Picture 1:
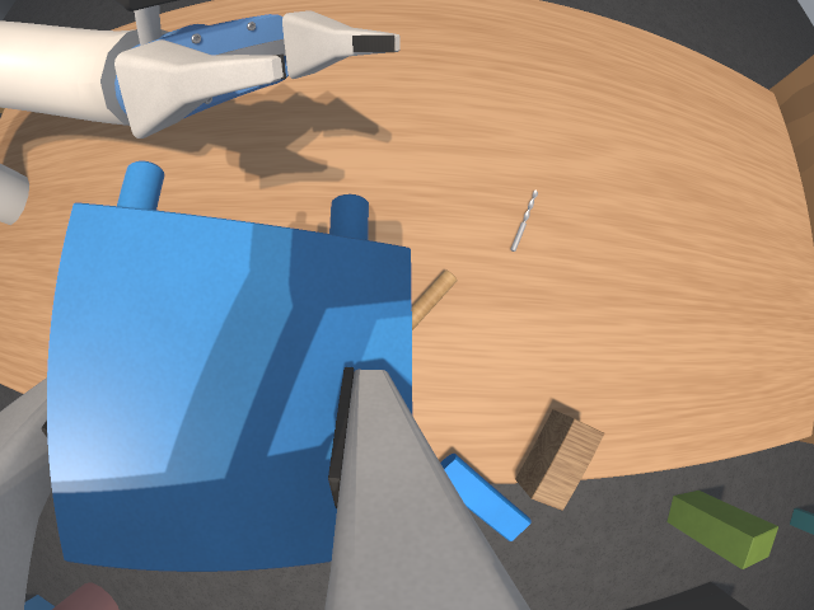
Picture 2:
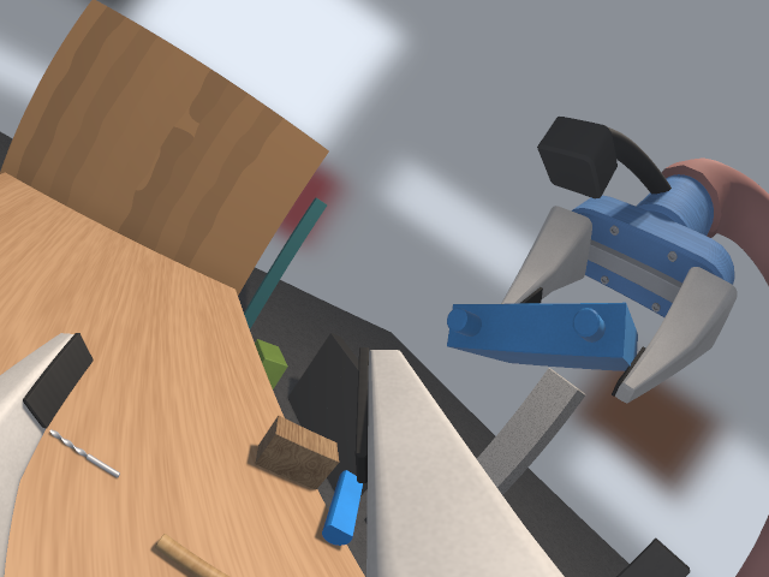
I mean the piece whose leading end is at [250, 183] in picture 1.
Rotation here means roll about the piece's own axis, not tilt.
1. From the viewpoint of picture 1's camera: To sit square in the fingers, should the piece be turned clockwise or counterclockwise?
Counterclockwise
